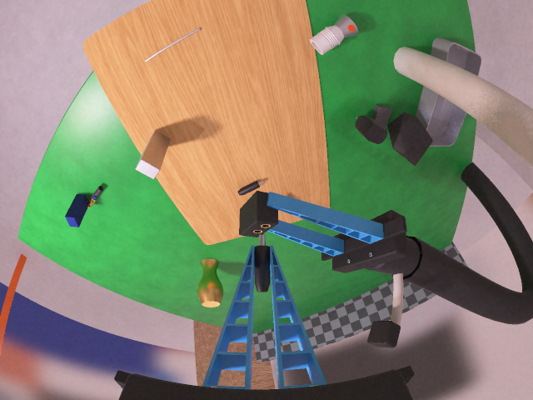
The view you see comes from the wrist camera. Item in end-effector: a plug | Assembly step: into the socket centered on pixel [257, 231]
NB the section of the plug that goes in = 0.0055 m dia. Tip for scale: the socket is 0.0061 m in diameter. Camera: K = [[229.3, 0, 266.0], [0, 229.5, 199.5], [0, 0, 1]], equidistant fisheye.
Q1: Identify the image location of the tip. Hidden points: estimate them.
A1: [262, 234]

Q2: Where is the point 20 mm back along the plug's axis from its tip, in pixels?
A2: [262, 257]

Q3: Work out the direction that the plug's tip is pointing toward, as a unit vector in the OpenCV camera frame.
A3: [-0.01, -0.90, 0.43]

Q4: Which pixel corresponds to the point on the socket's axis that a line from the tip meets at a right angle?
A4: [257, 236]

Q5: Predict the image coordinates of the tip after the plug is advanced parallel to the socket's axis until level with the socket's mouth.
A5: [262, 229]

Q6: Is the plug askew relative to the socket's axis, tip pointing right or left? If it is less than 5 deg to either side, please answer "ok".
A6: ok

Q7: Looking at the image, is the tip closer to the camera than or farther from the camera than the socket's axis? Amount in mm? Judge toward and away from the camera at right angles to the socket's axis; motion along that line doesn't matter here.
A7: Unclear from this view: probably between 15 mm closer and 3 mm closer. I'd look again from closer, or from another side.

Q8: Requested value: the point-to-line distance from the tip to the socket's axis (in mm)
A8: 7
